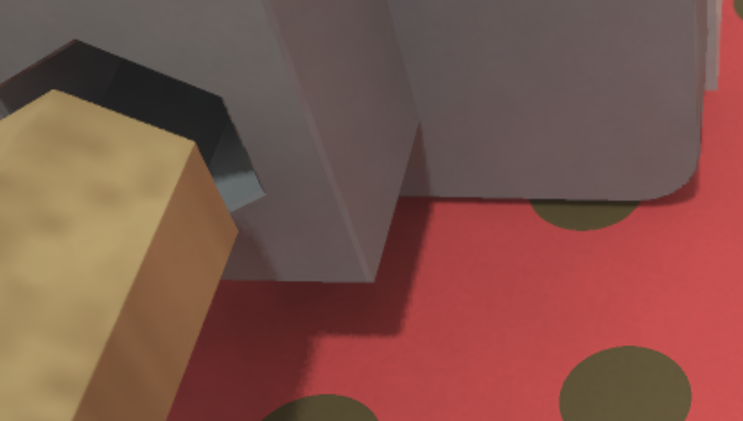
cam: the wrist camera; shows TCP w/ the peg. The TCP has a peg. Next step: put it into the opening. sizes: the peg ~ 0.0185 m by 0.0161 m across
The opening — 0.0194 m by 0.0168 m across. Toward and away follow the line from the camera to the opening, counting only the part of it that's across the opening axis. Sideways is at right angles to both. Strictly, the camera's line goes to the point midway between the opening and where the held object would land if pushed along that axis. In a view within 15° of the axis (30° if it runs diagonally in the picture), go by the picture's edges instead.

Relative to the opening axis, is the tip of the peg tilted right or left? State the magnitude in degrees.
0 degrees
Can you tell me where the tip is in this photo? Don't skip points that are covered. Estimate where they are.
(113, 180)
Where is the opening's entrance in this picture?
(133, 145)
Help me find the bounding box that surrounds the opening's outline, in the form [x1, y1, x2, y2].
[1, 50, 256, 227]
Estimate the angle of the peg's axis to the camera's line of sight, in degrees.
51 degrees
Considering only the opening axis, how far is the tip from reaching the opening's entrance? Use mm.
4.2 mm
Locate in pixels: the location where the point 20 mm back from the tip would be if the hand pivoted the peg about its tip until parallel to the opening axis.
(8, 393)
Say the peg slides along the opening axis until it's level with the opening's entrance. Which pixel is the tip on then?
(131, 143)
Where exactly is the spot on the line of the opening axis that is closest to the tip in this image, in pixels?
(114, 182)
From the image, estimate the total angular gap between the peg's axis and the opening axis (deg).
0 degrees
